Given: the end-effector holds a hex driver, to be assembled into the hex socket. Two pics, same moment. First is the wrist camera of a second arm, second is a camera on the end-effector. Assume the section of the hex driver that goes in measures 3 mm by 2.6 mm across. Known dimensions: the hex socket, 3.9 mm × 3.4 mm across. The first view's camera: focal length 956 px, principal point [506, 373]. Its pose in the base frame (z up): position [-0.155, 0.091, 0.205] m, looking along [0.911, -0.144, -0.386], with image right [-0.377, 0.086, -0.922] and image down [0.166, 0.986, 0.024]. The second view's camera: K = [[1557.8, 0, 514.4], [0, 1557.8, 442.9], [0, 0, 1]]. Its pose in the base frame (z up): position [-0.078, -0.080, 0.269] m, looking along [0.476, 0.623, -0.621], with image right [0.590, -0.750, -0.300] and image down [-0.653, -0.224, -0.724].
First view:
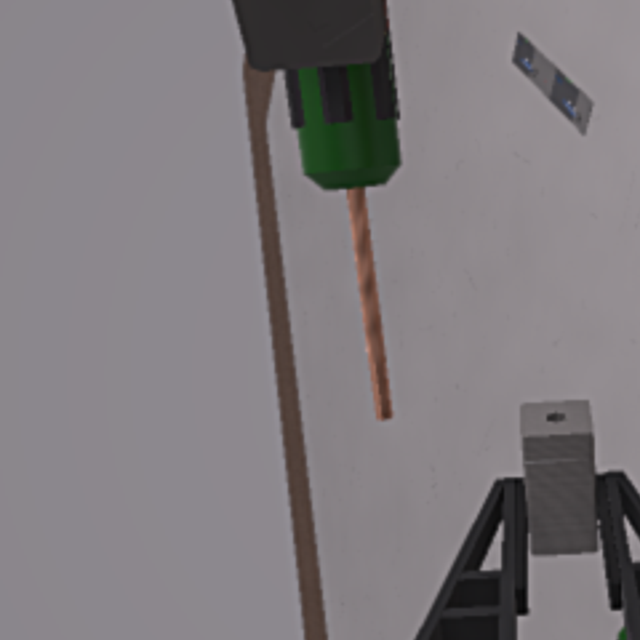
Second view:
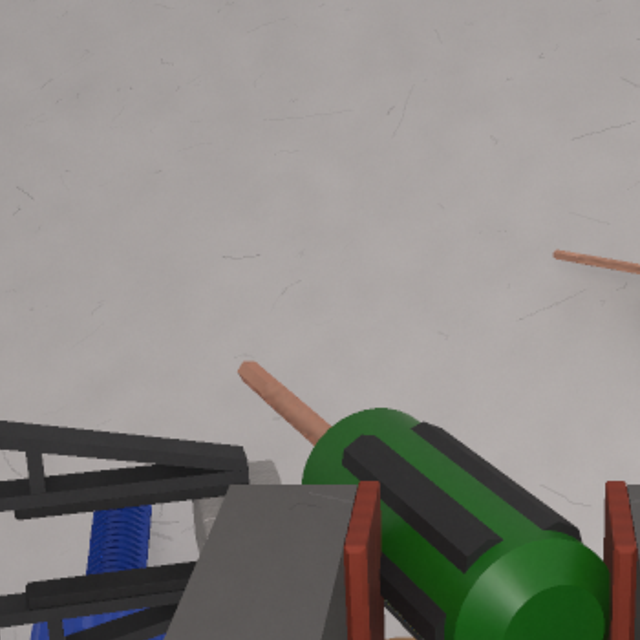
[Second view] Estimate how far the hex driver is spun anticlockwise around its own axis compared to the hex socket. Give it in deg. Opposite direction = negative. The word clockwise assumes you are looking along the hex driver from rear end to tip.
-6
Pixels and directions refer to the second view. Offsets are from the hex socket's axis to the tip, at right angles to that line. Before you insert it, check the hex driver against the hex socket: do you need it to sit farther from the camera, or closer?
Farther
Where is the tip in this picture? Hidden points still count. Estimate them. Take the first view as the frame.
[384, 418]
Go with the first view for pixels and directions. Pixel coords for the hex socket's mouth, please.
[556, 417]
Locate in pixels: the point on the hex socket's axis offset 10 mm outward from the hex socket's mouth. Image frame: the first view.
[552, 363]
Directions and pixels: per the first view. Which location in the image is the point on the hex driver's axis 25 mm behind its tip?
[366, 273]
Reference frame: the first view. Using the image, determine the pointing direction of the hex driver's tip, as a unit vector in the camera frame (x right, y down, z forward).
[0.09, 0.97, 0.23]
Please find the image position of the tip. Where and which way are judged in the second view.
[248, 370]
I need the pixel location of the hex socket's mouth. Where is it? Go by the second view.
[255, 568]
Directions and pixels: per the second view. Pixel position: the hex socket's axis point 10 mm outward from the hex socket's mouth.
[265, 601]
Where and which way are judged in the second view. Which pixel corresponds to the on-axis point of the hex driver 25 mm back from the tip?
[316, 430]
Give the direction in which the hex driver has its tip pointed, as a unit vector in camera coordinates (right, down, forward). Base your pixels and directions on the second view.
[-0.46, -0.32, 0.83]
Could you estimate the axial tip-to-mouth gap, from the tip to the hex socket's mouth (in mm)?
1.5
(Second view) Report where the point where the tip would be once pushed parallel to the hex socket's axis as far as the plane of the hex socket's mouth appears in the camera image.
[246, 366]
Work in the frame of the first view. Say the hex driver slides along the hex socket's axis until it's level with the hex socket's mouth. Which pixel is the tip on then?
[386, 426]
